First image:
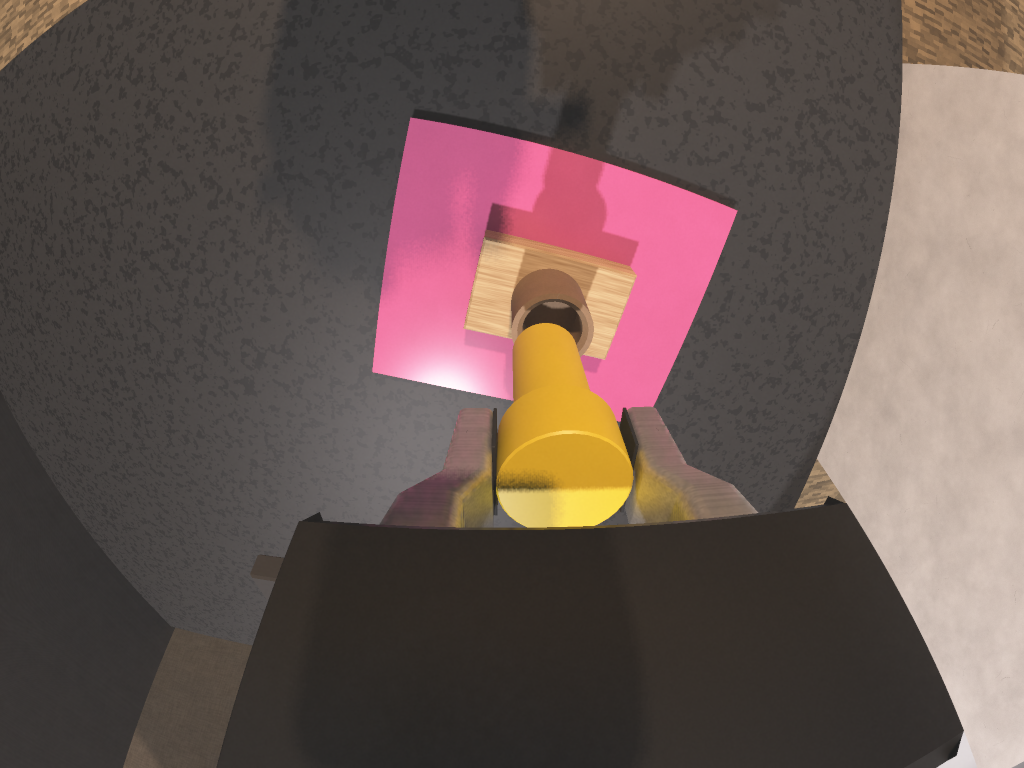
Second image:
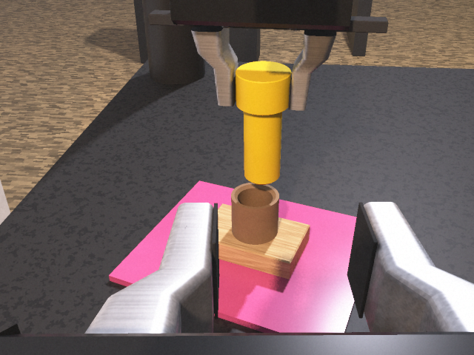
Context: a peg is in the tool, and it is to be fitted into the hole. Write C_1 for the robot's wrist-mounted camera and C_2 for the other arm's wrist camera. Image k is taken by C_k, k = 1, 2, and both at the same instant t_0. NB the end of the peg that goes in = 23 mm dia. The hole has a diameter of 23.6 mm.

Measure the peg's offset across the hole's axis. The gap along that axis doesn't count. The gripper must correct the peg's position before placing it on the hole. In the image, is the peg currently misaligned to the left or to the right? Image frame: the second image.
To the right

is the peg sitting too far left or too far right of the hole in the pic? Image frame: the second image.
too far right

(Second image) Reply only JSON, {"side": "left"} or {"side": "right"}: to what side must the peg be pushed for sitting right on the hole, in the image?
{"side": "left"}

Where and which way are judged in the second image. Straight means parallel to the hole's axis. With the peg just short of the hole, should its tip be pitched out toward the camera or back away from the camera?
Out toward the camera

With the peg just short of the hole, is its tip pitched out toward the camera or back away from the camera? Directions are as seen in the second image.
Back away from the camera
